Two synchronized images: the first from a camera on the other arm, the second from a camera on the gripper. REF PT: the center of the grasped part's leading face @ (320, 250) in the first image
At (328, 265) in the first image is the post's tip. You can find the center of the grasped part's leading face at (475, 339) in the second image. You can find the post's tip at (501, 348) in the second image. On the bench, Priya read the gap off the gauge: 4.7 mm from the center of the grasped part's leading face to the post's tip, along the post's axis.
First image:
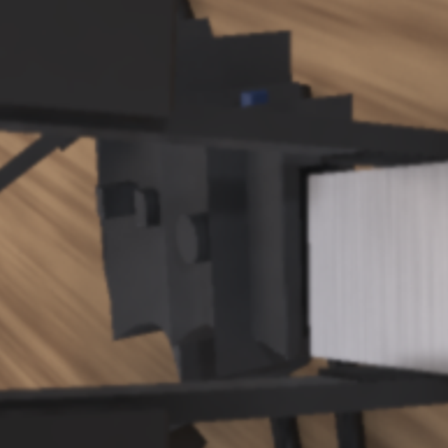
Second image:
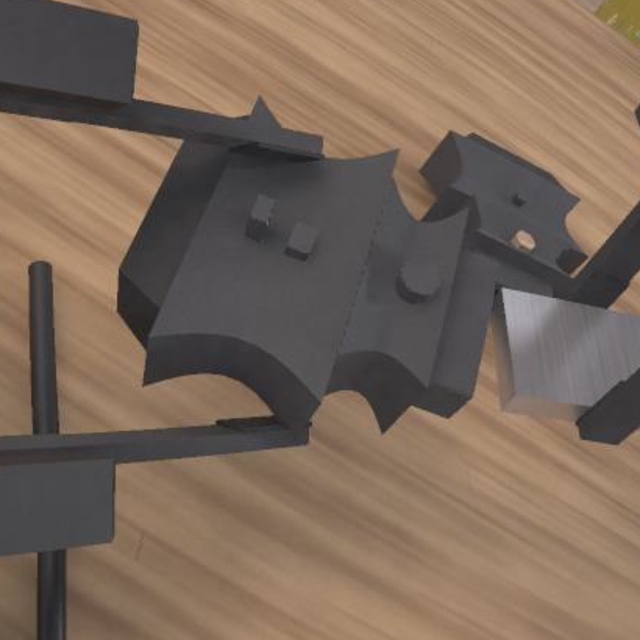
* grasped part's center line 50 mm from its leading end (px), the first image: (175, 187)
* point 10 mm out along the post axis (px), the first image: (292, 264)
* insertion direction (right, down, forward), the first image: [0.59, 0.00, -0.81]
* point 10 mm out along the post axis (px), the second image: (455, 339)
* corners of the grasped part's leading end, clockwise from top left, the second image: (501, 261), (473, 398), (448, 420), (477, 290)
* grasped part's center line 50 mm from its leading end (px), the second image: (236, 248)
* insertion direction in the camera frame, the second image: [0.97, 0.19, 0.16]
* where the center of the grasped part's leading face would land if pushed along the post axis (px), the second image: (496, 343)
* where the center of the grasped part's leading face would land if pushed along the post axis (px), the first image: (338, 250)
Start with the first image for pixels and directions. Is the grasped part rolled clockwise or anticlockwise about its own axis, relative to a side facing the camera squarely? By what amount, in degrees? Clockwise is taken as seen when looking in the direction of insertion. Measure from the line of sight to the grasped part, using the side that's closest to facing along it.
clockwise, 29 degrees
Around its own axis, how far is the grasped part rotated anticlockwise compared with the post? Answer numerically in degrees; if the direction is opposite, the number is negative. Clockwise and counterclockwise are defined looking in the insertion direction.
-9
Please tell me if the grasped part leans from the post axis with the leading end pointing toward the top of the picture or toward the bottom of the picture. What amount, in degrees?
down, 13 degrees
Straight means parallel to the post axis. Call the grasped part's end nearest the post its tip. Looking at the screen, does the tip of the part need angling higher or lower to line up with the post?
Higher
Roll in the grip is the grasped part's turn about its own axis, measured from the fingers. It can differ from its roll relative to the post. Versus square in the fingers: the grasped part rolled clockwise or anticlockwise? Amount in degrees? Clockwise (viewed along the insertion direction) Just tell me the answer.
anticlockwise, 30 degrees
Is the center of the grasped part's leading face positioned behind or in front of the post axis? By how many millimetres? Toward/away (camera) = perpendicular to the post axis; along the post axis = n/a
behind, 1.6 mm
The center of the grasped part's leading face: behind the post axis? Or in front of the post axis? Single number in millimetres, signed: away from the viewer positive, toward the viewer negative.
1.6
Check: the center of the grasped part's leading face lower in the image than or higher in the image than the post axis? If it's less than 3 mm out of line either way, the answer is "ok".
ok
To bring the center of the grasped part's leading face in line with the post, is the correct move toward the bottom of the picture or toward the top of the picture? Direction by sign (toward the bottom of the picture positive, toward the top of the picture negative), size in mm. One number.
2.1
